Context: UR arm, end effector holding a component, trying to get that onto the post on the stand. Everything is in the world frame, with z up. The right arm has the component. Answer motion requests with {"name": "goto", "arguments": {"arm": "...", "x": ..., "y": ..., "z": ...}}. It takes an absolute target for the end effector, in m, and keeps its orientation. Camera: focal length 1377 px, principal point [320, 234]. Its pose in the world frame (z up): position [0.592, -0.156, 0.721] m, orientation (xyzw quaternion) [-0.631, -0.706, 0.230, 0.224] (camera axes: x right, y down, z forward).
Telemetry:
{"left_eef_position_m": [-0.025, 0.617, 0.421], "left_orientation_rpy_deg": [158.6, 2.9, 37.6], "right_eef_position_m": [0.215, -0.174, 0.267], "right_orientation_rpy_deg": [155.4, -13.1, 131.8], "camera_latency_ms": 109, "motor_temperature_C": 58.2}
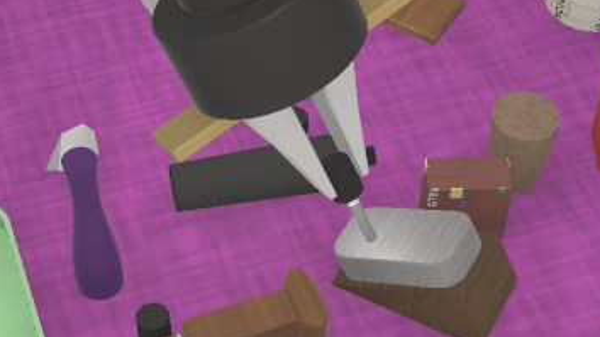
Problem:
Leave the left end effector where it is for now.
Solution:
{"name": "goto", "arguments": {"arm": "left", "x": -0.025, "y": 0.617, "z": 0.421}}
